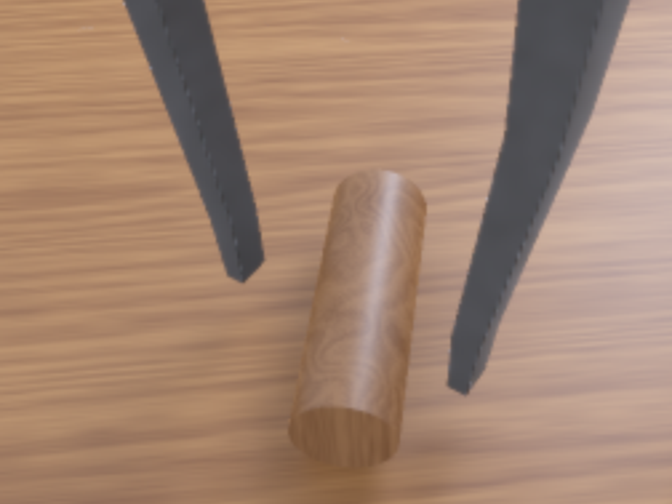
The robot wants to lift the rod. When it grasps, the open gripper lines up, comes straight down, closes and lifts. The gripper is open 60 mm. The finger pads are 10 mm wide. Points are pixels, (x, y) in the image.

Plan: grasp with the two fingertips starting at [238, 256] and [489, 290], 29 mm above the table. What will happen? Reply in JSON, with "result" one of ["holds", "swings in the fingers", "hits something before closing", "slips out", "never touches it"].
{"result": "never touches it"}
